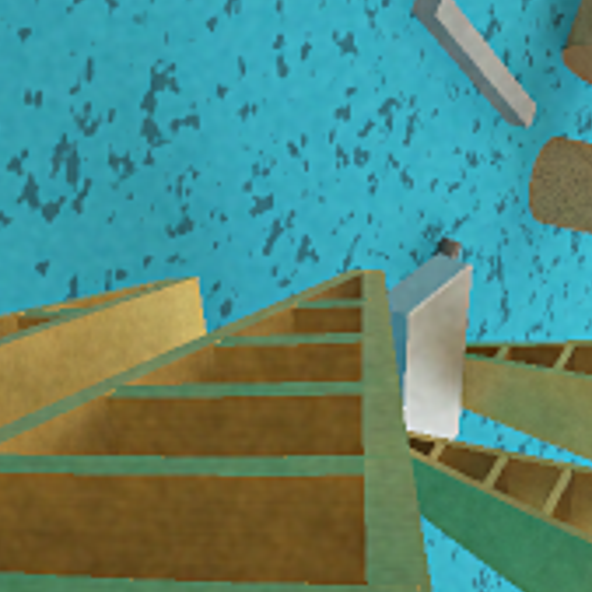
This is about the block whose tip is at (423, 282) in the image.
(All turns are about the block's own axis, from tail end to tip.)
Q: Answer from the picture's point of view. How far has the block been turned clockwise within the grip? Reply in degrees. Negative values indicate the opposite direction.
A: +7

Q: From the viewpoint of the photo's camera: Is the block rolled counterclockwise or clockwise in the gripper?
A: clockwise

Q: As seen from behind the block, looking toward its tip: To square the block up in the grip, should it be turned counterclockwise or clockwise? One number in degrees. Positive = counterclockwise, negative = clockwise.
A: -7
